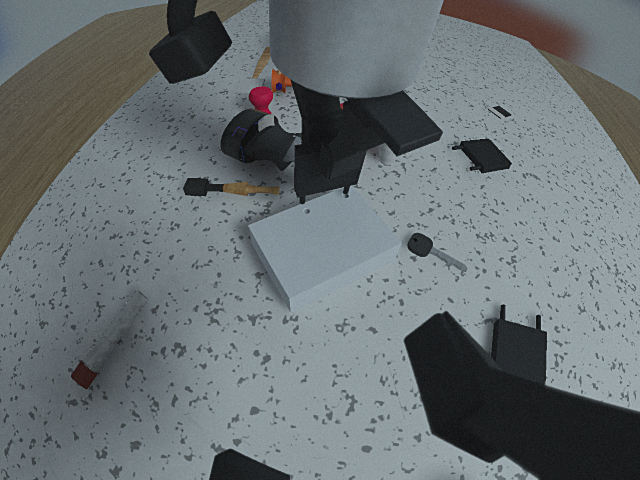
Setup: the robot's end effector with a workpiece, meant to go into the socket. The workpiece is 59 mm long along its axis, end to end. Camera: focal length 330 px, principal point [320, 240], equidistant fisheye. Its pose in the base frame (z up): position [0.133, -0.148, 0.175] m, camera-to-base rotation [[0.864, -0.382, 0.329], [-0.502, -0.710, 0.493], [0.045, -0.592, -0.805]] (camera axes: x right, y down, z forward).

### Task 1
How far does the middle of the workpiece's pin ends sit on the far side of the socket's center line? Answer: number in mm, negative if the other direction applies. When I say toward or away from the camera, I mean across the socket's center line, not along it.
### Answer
3.0

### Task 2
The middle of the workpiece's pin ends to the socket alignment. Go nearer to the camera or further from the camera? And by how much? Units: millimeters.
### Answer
3.0 mm nearer

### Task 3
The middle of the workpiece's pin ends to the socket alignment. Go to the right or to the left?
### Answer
Right

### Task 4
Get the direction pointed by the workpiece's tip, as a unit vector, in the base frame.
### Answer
[0.07, 0.18, -0.98]

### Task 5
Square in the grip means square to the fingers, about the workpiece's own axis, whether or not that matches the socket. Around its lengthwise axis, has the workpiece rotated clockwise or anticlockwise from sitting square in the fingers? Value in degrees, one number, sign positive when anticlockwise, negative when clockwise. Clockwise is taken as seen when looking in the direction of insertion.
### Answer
-12

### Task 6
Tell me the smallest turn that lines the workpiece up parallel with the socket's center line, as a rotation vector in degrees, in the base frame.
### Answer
[-10, 4, 0]

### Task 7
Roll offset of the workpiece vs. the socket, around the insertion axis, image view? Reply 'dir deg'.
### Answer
cw 12

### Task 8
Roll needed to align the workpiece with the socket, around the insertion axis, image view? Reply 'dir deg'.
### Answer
ccw 12

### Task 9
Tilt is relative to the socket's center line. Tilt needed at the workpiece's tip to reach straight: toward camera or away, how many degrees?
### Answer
Toward, 11°
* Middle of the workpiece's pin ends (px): [324, 197]
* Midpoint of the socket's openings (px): [326, 202]
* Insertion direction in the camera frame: [-0.05, 0.59, 0.80]
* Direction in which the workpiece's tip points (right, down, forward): [-0.07, 0.43, 0.90]
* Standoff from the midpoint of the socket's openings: 2.6 mm
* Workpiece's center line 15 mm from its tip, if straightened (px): [325, 182]
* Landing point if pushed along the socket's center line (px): [324, 199]
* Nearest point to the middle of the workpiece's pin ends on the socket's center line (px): [326, 200]
